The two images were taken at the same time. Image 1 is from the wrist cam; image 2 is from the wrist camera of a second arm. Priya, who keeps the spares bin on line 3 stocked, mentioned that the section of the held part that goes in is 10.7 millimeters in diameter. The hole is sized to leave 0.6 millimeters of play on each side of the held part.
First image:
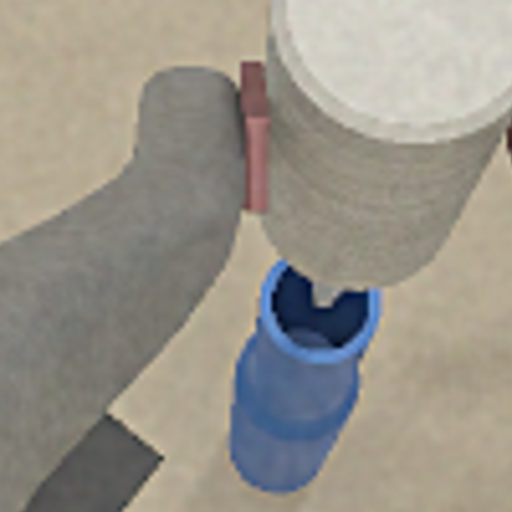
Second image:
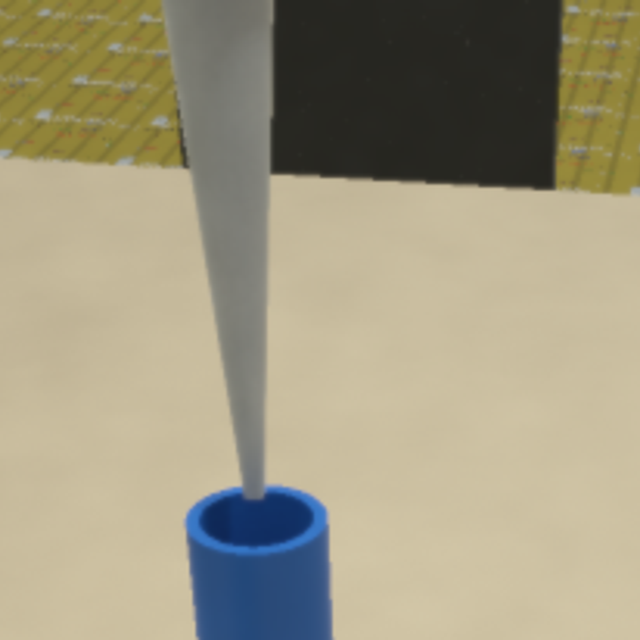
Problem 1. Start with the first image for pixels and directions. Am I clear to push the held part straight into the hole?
Yes. It's lined up and straight, so slide it straight in.
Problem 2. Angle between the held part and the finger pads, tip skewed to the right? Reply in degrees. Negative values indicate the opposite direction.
0
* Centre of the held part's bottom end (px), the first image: (323, 298)
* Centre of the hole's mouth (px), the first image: (320, 302)
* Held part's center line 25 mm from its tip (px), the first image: (336, 256)
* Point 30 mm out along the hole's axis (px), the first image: (336, 250)
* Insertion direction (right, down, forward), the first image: [0.00, 0.31, 0.95]
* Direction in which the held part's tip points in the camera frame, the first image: [0.00, 0.31, 0.95]
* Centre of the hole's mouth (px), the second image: (256, 518)
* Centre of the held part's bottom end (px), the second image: (254, 495)
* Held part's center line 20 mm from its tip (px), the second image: (239, 301)
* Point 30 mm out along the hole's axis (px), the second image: (235, 222)
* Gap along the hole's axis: 2.7 mm
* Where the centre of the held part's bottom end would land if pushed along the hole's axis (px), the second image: (256, 519)
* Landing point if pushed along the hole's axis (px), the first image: (322, 302)
